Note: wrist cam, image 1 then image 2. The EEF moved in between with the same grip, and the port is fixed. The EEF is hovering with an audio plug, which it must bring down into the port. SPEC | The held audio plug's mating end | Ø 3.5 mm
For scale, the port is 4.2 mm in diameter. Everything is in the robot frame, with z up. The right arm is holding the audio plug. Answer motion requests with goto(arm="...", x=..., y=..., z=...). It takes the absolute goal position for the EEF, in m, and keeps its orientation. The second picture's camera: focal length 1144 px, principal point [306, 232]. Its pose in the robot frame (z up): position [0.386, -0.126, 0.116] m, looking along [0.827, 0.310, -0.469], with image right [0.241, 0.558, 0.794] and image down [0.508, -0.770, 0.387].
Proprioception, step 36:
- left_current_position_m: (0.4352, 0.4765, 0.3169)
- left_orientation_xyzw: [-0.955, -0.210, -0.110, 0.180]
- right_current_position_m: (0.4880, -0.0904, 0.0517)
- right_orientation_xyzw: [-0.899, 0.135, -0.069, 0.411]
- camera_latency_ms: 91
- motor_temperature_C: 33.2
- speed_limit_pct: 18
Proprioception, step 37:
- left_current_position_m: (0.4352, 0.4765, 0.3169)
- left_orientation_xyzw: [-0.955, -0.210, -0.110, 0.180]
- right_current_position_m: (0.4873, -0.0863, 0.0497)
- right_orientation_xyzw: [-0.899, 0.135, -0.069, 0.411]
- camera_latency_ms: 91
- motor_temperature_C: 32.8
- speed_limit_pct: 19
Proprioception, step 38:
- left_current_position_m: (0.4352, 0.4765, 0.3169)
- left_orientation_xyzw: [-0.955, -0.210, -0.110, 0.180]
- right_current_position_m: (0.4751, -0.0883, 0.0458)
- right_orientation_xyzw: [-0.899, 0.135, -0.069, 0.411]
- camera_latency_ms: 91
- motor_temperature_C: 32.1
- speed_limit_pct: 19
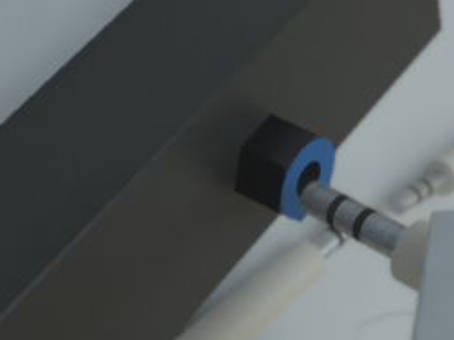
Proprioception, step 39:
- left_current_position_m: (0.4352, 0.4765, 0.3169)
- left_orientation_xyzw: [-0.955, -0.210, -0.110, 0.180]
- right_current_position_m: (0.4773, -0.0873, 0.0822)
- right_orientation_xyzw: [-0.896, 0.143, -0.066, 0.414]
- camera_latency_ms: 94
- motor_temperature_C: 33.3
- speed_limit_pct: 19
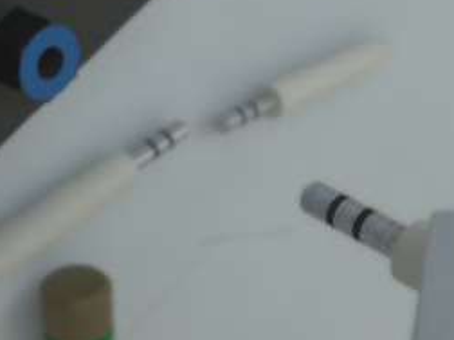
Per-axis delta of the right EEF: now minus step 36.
(-0.0107, 0.0031, 0.0305)
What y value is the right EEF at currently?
-0.0873 m
